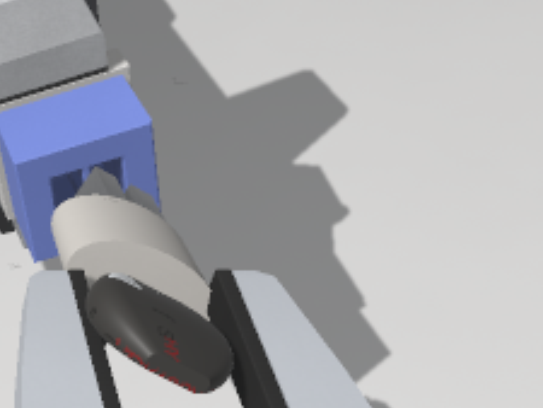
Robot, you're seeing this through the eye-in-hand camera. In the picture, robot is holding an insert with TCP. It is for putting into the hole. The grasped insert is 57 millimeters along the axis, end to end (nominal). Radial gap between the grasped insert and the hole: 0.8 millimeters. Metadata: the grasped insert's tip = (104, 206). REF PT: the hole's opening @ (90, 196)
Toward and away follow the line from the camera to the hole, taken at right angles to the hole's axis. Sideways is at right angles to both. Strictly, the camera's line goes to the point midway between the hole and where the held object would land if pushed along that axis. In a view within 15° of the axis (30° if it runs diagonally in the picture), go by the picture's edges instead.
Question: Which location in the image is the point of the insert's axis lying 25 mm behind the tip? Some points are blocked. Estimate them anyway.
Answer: (131, 267)

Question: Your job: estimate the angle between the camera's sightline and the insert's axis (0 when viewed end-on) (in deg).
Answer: 24

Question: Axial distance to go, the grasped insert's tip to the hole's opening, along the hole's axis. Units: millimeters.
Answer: 10.3 mm

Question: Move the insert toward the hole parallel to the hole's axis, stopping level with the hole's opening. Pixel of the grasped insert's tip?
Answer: (86, 173)

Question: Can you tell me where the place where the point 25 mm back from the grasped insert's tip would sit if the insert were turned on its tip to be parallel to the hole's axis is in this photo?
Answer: (152, 299)

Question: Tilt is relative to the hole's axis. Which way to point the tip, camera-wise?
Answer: Toward the camera.

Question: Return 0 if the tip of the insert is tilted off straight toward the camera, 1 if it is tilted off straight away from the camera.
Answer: 1

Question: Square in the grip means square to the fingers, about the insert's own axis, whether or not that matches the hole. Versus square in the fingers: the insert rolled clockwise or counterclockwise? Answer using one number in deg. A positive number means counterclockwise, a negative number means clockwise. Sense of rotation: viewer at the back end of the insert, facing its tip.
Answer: -26

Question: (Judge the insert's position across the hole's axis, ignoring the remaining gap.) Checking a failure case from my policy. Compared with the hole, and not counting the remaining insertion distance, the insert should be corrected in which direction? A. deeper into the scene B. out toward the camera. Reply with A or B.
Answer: A

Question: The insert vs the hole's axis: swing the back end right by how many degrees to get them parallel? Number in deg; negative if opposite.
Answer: 2

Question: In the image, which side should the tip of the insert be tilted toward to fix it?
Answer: Left

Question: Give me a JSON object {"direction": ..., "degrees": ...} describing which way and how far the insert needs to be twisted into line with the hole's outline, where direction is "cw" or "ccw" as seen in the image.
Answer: {"direction": "ccw", "degrees": 43}

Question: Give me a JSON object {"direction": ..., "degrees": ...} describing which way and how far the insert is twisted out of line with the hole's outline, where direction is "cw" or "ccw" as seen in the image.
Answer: {"direction": "cw", "degrees": 43}

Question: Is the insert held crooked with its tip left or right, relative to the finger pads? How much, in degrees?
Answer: 6 degrees right
